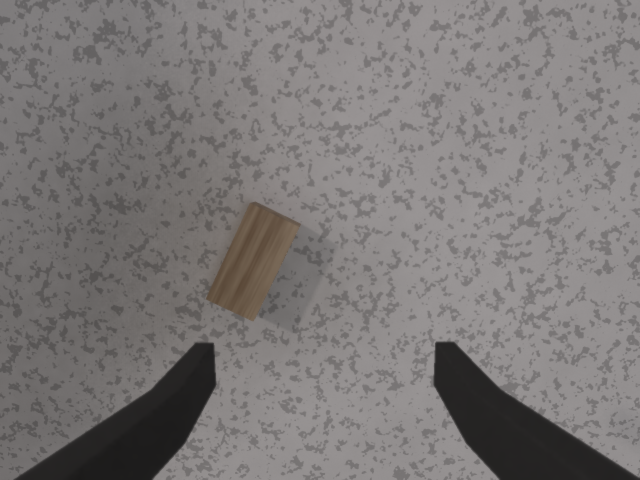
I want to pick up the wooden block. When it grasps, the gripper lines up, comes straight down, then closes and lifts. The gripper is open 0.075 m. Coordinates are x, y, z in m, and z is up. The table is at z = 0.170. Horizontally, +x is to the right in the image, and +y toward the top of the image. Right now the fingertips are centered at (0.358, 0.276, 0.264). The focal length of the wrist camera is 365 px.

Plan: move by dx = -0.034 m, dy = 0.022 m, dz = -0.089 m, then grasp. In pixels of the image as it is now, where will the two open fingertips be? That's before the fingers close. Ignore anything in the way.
(200, 253) and (330, 252)

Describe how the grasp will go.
It's held firmly, and lifts cleanly.

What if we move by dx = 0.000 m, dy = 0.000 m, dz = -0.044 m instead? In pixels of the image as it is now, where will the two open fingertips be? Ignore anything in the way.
(242, 318) and (405, 317)
